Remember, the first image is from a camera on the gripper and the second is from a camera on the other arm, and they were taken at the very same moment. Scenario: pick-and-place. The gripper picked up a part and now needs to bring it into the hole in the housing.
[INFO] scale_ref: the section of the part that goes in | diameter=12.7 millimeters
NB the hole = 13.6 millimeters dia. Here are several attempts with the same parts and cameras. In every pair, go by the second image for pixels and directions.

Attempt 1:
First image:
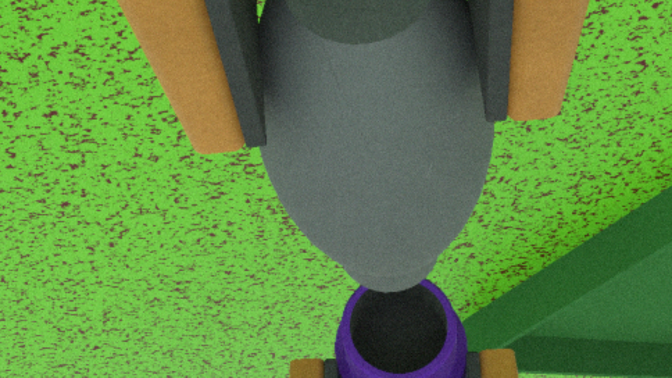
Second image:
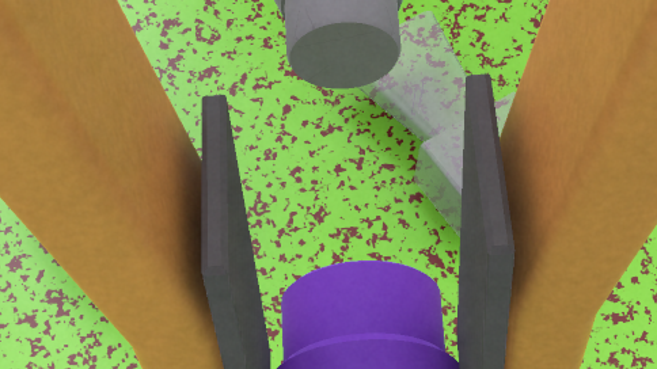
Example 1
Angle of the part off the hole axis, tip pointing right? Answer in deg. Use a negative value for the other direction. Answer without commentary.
0

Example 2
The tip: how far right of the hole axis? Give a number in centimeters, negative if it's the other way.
-0.01

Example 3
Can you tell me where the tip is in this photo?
(344, 56)

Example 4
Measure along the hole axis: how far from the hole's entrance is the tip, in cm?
2.99 cm

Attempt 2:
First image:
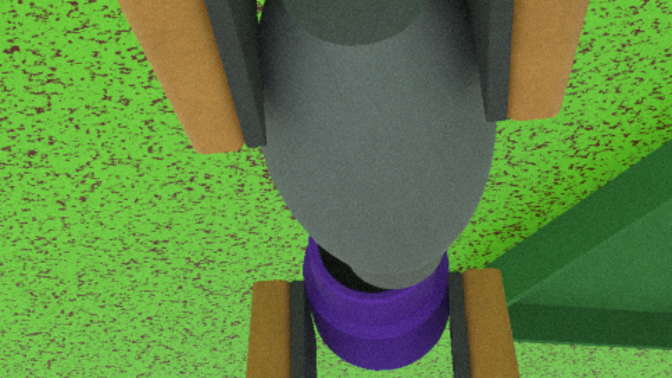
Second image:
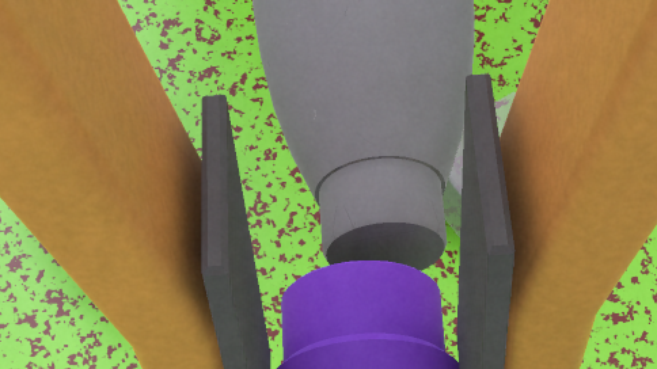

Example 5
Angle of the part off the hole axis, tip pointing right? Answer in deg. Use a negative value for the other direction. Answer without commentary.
1

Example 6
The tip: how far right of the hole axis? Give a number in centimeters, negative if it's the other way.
0.28

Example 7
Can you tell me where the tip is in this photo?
(385, 252)

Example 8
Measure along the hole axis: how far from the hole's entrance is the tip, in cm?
0.40 cm

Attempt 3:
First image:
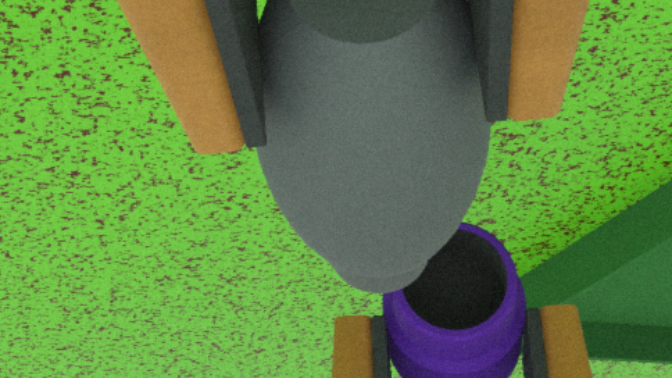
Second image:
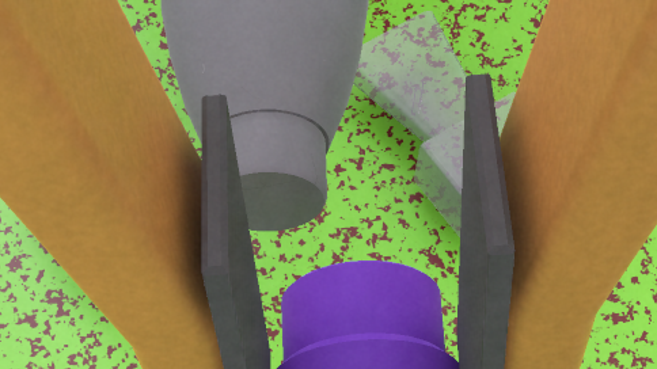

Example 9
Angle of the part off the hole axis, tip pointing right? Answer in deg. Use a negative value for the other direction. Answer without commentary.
-1

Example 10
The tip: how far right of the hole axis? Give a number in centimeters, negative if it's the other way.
-0.91

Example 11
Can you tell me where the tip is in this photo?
(267, 202)

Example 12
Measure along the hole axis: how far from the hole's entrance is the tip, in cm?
1.20 cm

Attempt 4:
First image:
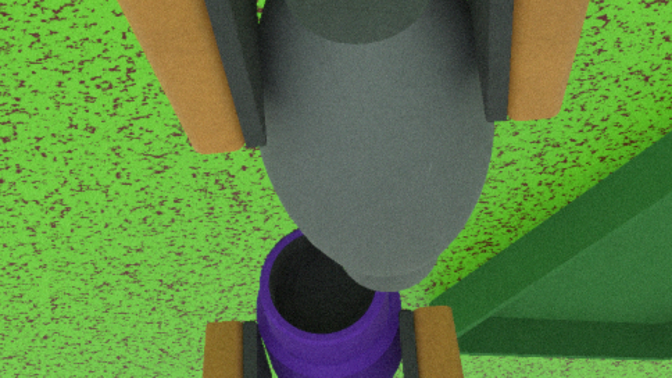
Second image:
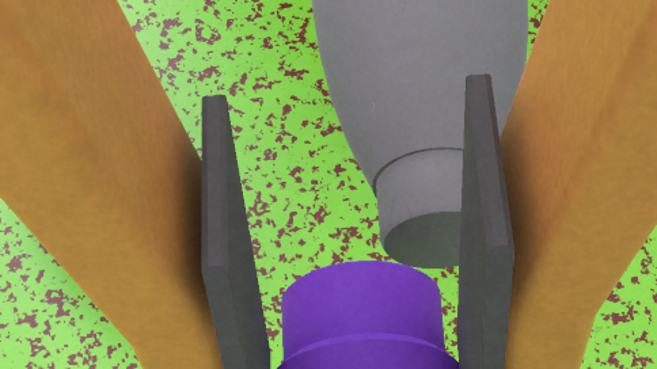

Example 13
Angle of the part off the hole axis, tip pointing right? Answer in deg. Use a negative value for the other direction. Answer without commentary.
0

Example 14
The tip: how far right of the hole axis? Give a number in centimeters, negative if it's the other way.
0.87

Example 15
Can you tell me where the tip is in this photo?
(441, 241)

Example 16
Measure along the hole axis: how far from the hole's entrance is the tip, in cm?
0.67 cm
